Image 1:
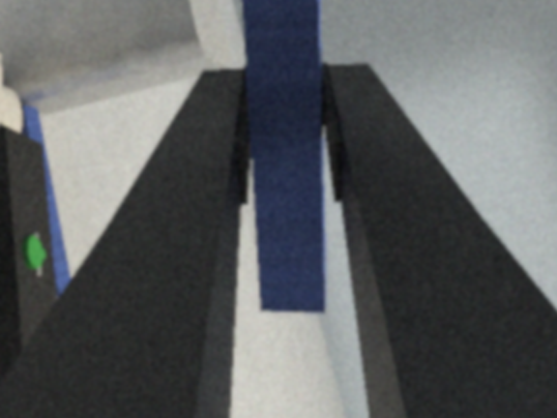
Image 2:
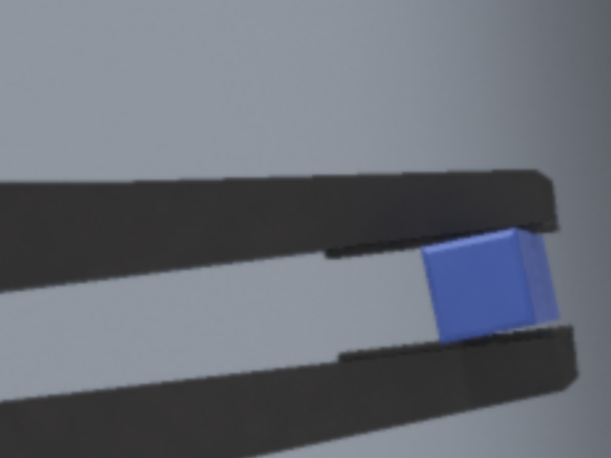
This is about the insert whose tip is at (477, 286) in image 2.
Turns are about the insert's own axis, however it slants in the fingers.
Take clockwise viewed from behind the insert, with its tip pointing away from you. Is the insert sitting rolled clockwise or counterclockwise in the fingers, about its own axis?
Clockwise
